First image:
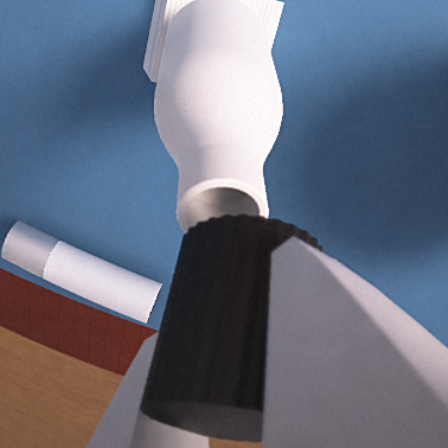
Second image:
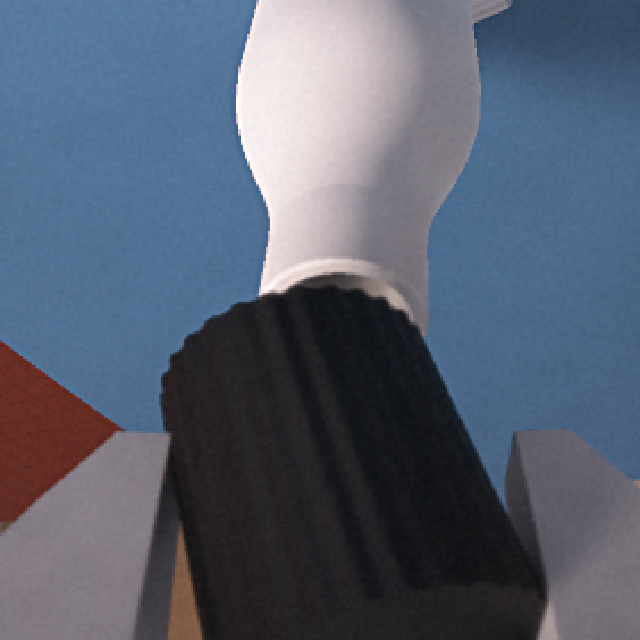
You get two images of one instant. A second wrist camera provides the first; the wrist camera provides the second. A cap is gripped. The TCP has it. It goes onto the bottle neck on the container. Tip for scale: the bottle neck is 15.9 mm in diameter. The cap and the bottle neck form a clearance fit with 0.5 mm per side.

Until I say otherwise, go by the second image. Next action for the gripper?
Swing the cap's back end 17° left and 2° away from the camera, pivoting on its leading end. Shift the cap 3.5 mm right and 2.7 mm away from the camera. Then push it straight on.
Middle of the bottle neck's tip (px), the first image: (222, 215)
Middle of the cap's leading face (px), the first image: (252, 254)
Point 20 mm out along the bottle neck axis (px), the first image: (226, 303)
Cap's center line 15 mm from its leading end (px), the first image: (239, 340)
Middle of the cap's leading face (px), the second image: (295, 383)
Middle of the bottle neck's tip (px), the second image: (341, 323)
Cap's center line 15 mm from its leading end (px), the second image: (340, 525)
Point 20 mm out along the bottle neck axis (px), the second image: (328, 497)
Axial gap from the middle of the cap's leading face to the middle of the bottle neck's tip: 10.4 mm
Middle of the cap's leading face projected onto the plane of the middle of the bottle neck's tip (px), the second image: (305, 299)
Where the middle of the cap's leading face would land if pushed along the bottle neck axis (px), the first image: (248, 212)
